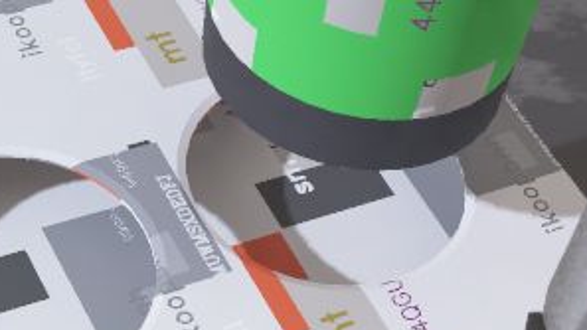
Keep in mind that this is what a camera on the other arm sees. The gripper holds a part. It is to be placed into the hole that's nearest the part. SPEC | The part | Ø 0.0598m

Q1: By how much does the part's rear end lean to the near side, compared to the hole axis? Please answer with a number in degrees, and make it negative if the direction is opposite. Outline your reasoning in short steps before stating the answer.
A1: Leading end at (352, 65)
10 mm back along its center line: (362, 23)
If it were straight, that would be at (362, 23)
The difference has a component of 0.0 px to the far side
At about 3.52 px/mm, that's 0.0 / 3.52 = 0.0 mm
Its rear end leans asin(0.0 / 10) = 0° that way
Answer: 0
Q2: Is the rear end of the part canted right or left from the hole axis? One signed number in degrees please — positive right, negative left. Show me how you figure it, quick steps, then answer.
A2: Leading end at (352, 65)
10 mm back along its center line: (362, 23)
If it were straight, that would be at (362, 23)
The difference has a component of 0.0 px right
At about 5.27 px/mm, that's 0.0 / 5.27 = 0.0 mm
Its rear end leans asin(0.0 / 10) = 0° that way
Answer: 0
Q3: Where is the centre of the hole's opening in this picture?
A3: (327, 171)
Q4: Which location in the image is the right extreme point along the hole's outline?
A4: (466, 204)
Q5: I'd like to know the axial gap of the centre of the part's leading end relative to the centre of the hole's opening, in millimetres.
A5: 28.1 mm
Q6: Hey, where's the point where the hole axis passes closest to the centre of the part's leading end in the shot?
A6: (352, 67)
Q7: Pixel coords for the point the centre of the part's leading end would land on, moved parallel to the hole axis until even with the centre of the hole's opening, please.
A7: (327, 169)
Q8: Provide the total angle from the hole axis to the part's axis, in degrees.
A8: 0°
